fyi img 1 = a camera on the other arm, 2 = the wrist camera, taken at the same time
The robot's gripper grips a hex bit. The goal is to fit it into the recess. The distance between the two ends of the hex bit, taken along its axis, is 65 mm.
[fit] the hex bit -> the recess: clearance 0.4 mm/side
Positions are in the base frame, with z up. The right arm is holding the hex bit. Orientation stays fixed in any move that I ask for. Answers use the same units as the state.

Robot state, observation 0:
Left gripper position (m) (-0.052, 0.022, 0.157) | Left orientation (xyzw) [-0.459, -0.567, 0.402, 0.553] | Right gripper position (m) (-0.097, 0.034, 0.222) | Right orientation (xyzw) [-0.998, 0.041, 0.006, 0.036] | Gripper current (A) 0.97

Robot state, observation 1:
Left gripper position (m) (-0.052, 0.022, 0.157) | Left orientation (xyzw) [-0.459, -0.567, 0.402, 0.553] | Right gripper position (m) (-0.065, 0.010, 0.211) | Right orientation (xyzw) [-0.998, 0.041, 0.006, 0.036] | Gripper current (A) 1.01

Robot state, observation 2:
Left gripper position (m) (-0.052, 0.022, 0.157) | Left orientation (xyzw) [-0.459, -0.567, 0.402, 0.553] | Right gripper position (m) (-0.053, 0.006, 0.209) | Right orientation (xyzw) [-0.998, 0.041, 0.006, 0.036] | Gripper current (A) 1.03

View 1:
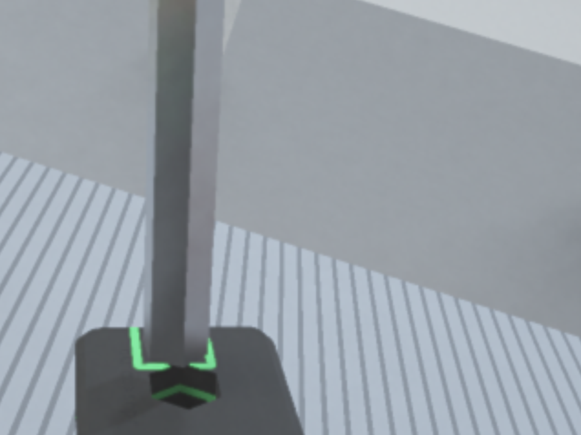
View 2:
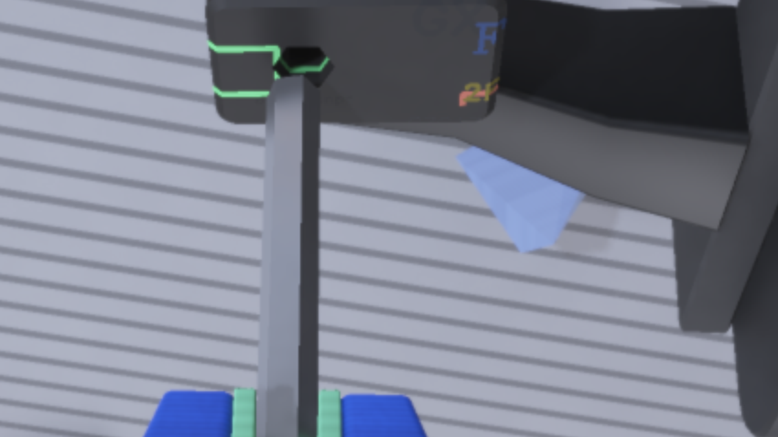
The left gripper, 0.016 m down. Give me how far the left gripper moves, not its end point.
(0.000, 0.000, -0.016)
